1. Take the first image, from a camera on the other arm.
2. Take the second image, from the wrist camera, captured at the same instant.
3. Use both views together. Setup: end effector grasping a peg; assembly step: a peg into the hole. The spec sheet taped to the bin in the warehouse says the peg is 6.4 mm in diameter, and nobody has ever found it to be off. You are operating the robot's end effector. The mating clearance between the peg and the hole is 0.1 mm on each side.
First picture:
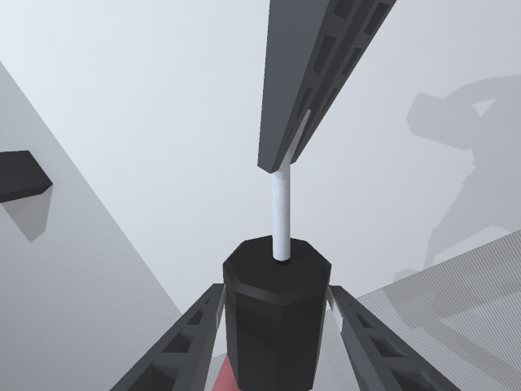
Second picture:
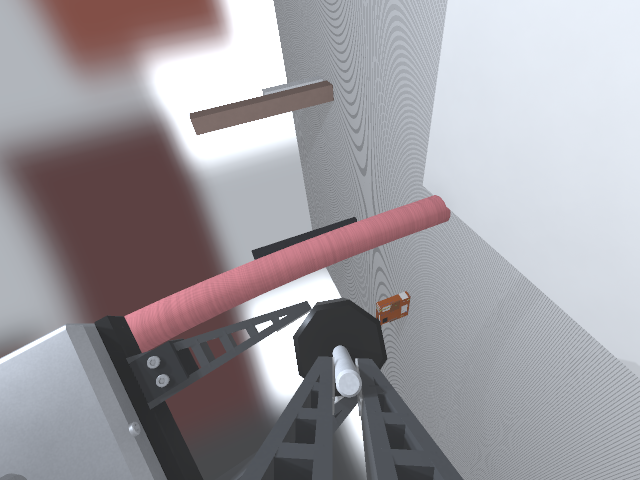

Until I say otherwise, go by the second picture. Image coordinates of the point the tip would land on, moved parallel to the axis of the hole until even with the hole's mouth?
[340, 352]
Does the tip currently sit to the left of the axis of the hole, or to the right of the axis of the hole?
left
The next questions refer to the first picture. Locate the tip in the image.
[281, 257]
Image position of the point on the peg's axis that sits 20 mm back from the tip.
[280, 207]
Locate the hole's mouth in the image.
[283, 260]
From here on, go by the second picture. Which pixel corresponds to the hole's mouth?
[342, 353]
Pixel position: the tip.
[340, 353]
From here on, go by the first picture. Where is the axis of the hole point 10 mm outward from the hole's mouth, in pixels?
[284, 236]
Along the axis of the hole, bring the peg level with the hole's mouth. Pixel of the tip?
[281, 260]
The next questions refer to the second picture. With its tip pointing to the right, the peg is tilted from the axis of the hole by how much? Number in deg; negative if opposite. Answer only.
+0.5
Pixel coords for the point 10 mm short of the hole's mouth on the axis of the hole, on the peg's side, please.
[343, 358]
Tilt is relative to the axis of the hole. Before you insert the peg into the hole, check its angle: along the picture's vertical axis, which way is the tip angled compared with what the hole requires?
Down
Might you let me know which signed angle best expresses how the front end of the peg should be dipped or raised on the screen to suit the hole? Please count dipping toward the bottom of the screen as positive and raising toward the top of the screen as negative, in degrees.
-3.3°
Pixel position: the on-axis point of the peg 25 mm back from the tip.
[343, 363]
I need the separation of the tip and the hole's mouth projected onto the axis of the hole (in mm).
1.7
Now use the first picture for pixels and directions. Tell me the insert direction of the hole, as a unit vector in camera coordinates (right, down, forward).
[-0.01, 0.93, 0.37]
